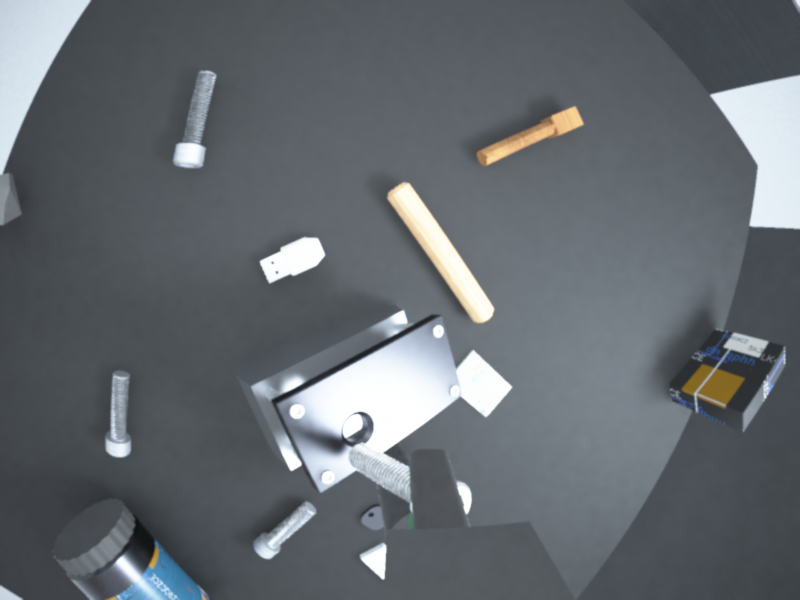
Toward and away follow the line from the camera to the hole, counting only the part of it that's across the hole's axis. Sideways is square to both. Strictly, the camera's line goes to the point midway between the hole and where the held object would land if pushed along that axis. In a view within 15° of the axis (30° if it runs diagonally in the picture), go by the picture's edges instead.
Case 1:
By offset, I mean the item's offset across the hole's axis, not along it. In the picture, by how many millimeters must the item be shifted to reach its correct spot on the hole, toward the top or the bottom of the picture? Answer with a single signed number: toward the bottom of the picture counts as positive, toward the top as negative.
-8.6 mm
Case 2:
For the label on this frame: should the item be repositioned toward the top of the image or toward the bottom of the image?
Top
